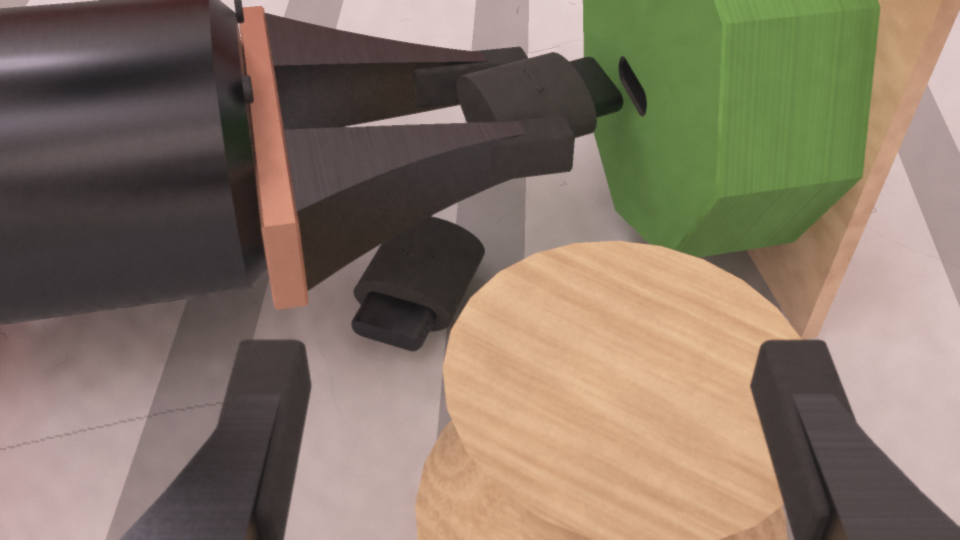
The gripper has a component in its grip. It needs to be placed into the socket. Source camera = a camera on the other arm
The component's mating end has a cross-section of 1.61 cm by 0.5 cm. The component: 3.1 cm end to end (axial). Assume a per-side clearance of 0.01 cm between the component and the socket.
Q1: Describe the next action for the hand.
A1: Swing the component's tail end 8° up in the image and 11° farther from the camera, pivoting on its tip. Roll it 8° counterclockwise, as seen from its tail end. Move the component 1.3 mm down in the image and 5.8 mm closer to the camera. Then slide it straight in.
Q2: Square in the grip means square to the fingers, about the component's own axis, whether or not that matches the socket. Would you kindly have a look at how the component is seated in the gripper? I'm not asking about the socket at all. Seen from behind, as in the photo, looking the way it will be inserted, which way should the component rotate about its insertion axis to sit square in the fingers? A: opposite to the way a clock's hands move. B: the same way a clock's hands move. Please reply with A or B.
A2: A
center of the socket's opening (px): (632, 85)
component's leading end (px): (605, 82)
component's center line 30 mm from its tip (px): (482, 117)
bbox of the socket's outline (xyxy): [619, 59, 645, 113]
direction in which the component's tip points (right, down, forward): [0.89, -0.30, 0.33]
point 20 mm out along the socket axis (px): (542, 96)
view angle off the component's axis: 61°
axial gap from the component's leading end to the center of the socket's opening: 4.0 mm
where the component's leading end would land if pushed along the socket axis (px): (622, 80)
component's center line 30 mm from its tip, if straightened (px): (471, 98)
